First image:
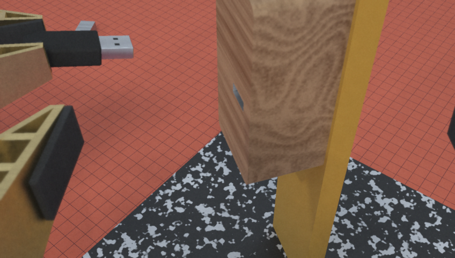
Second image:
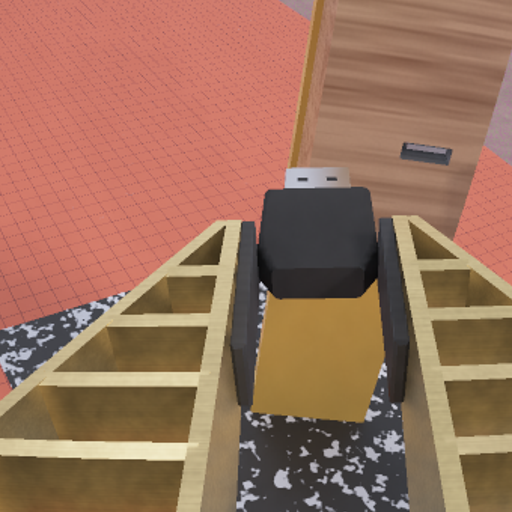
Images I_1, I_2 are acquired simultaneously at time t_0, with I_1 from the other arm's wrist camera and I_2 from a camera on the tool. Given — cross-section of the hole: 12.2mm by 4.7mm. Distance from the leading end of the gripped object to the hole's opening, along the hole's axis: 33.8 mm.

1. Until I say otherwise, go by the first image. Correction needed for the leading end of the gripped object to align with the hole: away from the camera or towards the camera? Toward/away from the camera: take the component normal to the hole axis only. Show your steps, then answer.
The first image: tip at (131, 46), hole at (238, 96)
The second image: tip at (317, 178), hole at (426, 153)
Let g be the gap along the axis, d the offset away from the first image's camera, and s the offset downward in the first image
s ≈ -26.4 mm
In the first image it looks 36.1 mm out along the axis: 0.97 g + 0.25 d + 0.02 s = 36.1
In the second image it looks -21.1 mm across the axis (right is positive): -0.97 d + 0.23 s = -21.1
Solving: g = 33.8 mm, d = 15.5 mm
=> Towards
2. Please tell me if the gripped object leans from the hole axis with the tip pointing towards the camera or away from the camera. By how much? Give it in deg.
Away, 4°
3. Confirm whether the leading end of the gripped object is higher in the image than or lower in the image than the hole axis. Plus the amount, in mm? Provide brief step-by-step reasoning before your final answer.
Tip at (131, 46), hole at (238, 96)
Gap along the axis ≈ 33.8 mm
Pushed straight in, it lands at (215, 31)
Its miss has a component of 68.7 px up in the image
Scale that way ≈ 2.6 px/mm
Offset = 68.7 / 2.6 = 26.4 mm
=> Higher, 26.4 mm
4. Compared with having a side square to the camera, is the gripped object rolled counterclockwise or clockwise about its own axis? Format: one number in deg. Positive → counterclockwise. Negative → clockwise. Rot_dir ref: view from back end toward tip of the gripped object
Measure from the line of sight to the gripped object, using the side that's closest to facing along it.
-24
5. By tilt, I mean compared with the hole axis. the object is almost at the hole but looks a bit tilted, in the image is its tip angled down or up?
its tip is angled down.
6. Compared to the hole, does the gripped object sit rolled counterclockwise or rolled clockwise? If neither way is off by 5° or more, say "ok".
Counterclockwise
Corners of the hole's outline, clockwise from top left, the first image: (233, 82), (243, 102), (243, 111), (232, 91)
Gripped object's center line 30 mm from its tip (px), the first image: (48, 48)
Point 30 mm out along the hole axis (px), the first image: (159, 113)
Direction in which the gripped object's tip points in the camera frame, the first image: [0.95, -0.07, 0.30]
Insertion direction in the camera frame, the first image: [0.95, -0.22, 0.22]
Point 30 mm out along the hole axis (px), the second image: (444, 229)
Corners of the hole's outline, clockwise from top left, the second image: (403, 141), (453, 149), (448, 165), (399, 158)
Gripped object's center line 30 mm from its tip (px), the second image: (317, 254)
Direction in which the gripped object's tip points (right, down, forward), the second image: [0.05, -0.50, 0.87]
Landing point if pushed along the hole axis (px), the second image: (314, 96)
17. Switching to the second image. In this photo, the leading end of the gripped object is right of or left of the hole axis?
Left
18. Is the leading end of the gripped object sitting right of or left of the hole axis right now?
Left
